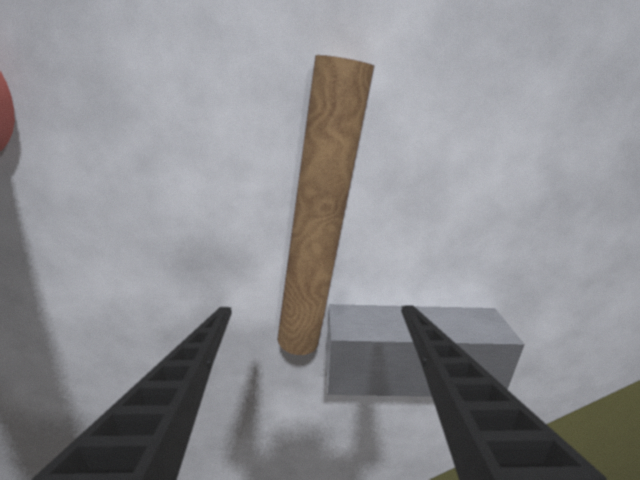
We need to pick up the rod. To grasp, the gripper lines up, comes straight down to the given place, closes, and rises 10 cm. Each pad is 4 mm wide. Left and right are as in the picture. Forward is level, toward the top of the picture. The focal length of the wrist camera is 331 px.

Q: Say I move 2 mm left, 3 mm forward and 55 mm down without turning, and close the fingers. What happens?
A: The fingers miss it, and close on air.

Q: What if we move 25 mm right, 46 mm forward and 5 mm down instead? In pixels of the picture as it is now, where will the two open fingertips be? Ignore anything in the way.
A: (276, 220) and (460, 219)

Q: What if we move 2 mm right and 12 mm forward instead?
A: (233, 289) and (407, 288)

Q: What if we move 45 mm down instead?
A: (248, 266) and (384, 265)
